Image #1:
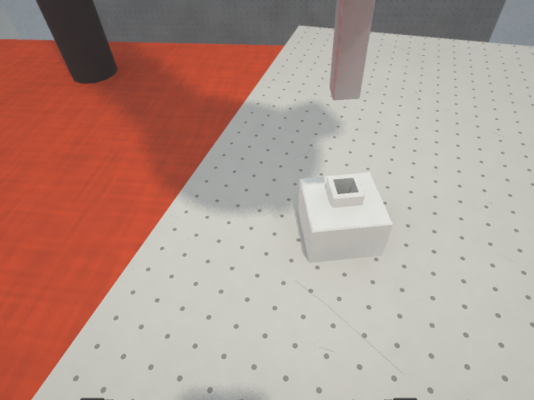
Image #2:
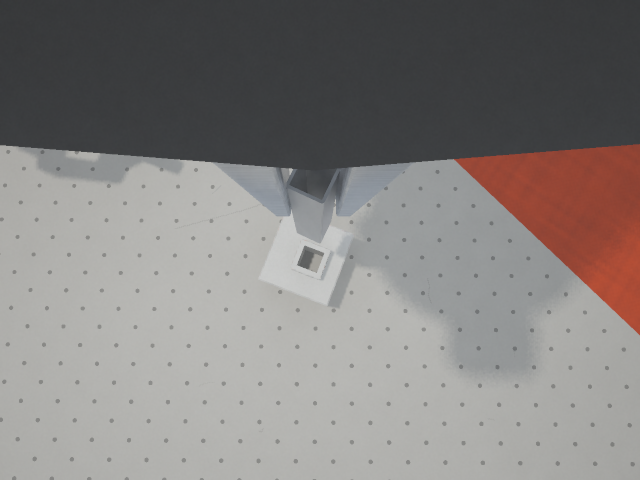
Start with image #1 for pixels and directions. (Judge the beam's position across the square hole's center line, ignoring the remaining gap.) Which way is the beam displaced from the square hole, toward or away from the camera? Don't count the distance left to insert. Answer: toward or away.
toward
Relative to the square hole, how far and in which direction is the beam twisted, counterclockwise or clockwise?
It's twisted 4° clockwise.
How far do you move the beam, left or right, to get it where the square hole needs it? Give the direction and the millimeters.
7 mm right
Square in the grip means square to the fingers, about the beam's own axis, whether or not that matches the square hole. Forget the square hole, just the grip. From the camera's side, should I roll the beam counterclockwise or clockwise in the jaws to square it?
counterclockwise
